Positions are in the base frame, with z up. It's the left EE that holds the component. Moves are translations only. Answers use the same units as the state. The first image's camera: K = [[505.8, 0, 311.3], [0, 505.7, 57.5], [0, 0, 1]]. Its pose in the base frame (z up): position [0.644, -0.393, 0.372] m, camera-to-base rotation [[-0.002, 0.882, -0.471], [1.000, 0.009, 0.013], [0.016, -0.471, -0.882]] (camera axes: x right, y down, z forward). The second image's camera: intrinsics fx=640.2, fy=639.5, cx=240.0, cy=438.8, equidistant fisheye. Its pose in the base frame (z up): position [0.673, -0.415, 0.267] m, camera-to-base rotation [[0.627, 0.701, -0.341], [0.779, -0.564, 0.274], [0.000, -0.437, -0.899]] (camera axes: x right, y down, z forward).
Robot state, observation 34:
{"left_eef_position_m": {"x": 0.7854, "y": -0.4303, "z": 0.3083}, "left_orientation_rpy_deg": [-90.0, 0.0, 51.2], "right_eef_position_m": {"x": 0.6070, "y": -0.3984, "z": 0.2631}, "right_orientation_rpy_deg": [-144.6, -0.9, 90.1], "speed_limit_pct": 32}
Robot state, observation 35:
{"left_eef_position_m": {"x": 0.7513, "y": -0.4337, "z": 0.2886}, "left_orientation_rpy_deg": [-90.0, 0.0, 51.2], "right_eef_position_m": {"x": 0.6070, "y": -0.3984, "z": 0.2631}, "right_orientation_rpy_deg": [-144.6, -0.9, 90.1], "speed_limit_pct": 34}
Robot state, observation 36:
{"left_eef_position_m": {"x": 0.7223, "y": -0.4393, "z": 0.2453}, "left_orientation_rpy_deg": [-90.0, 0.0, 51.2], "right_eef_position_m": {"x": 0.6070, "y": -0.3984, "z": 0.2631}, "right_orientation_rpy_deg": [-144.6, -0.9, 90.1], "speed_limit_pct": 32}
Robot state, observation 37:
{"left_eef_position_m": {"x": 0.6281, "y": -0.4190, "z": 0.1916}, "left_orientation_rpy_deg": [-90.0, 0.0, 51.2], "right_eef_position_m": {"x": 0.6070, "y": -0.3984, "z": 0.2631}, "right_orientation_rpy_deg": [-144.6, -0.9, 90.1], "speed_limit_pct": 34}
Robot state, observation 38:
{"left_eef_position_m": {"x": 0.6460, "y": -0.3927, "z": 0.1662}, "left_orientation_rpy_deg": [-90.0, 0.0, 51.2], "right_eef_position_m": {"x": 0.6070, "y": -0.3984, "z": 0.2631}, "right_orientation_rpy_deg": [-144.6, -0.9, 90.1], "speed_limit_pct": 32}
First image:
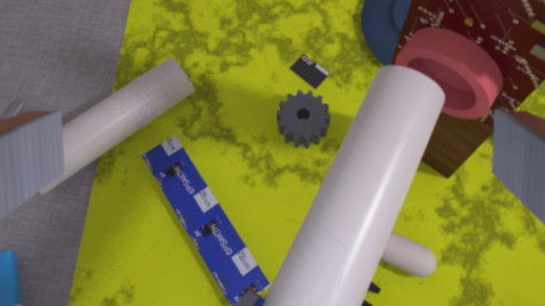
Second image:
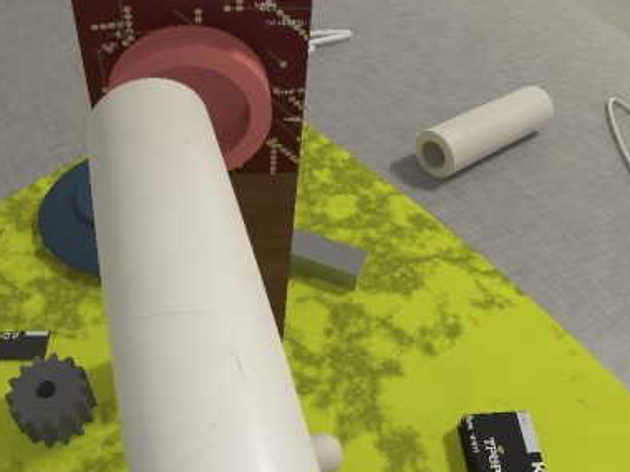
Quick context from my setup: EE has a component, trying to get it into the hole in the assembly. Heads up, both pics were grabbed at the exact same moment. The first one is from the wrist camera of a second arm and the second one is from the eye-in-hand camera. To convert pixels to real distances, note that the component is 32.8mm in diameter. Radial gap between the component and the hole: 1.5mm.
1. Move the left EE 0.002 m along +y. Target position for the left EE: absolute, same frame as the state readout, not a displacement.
{"x": 0.6460, "y": -0.3907, "z": 0.1662}
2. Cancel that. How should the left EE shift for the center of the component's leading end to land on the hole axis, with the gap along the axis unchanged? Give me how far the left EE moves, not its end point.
{"x": 0.0060, "y": 0.0082, "z": -0.0061}
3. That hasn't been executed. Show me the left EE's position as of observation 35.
{"x": 0.7513, "y": -0.4337, "z": 0.2886}
